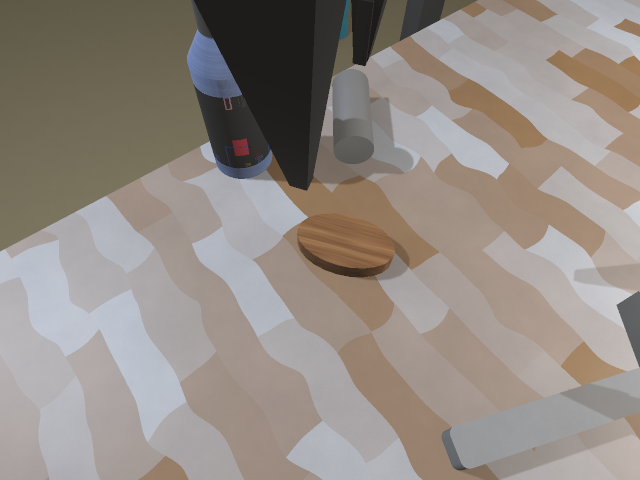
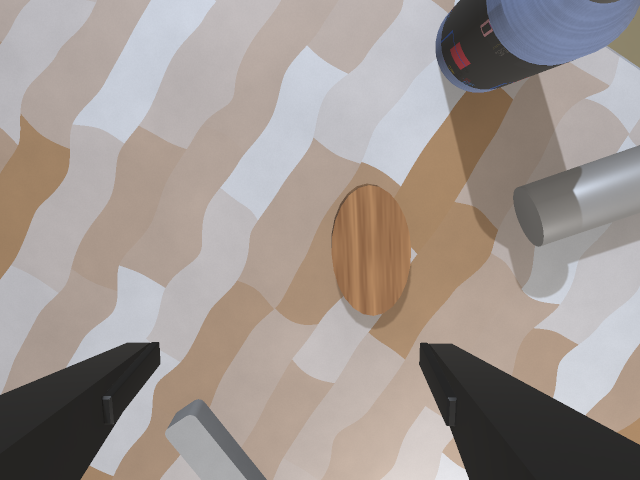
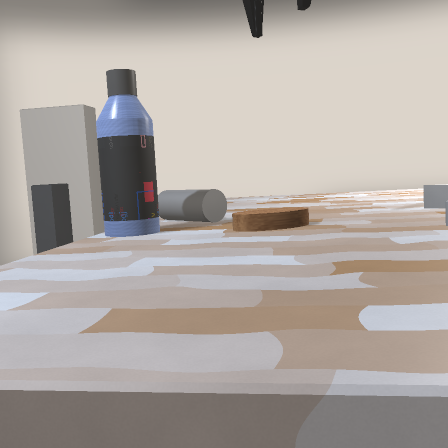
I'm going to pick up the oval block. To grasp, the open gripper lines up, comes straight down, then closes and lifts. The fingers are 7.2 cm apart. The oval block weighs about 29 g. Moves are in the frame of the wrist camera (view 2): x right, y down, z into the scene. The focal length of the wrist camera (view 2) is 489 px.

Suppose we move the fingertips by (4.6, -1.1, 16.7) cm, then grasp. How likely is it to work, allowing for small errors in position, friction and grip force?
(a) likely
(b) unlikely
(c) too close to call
a
